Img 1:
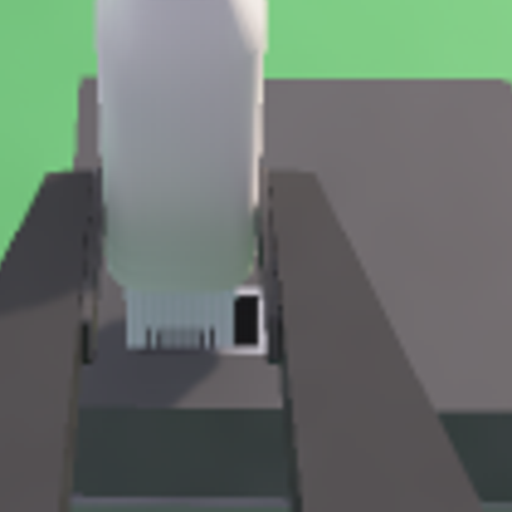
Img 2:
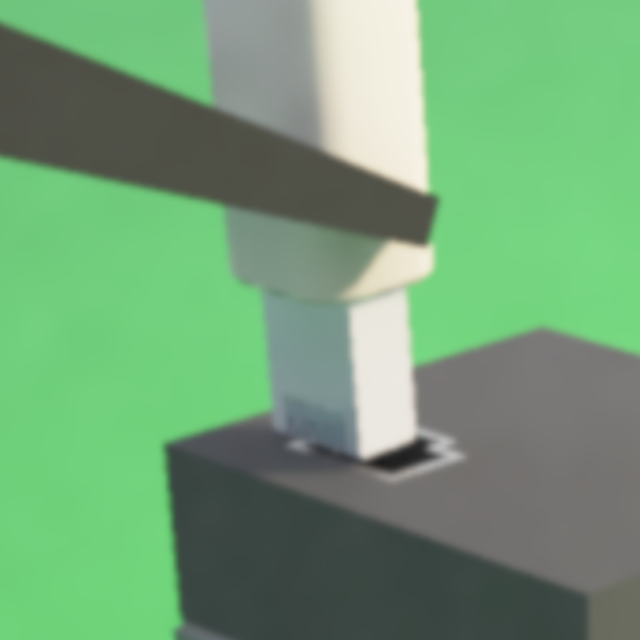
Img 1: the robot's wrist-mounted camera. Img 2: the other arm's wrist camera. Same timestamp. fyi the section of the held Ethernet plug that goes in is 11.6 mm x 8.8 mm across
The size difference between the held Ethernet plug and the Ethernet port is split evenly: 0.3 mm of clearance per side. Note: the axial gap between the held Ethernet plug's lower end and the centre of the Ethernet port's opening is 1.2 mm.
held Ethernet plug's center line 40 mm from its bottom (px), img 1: (180, 73)
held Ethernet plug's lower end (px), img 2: (344, 435)
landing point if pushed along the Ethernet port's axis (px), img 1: (180, 330)
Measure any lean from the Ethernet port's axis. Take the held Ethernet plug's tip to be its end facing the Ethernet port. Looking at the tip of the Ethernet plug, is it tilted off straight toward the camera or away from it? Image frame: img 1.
Away
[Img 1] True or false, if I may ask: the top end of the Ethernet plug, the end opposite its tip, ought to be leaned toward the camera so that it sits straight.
False
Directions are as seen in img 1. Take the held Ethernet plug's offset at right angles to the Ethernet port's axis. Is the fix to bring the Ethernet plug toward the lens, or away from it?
Away from the lens, 1.3 mm.
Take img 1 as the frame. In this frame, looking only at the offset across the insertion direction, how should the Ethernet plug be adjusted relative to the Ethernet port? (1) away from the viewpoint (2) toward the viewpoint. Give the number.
1
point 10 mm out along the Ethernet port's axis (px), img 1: (204, 263)
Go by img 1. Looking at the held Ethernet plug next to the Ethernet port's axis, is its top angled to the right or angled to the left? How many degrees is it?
0°
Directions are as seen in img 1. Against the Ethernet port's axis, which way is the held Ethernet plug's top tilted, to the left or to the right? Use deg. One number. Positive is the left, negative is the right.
0
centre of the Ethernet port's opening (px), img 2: (375, 450)
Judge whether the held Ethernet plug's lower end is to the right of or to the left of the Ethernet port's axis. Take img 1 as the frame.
left
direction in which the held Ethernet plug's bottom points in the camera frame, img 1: [0.00, 0.62, 0.78]
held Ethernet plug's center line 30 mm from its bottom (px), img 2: (317, 105)
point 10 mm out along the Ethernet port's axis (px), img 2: (369, 344)
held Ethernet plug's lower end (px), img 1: (180, 324)
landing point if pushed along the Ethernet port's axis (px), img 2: (345, 448)
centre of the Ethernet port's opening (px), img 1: (203, 321)
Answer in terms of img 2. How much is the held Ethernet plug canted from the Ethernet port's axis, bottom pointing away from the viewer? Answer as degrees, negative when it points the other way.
1
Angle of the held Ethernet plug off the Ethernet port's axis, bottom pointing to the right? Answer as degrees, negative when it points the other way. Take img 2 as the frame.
1
